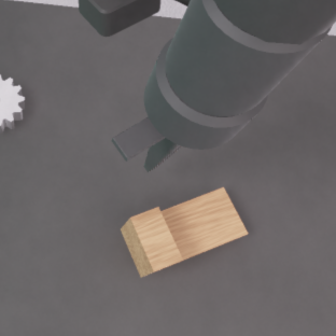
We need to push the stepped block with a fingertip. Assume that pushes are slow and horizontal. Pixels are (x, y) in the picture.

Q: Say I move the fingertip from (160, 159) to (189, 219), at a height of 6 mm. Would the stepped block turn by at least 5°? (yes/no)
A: yes

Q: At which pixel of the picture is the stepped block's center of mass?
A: (172, 234)

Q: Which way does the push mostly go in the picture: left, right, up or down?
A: down
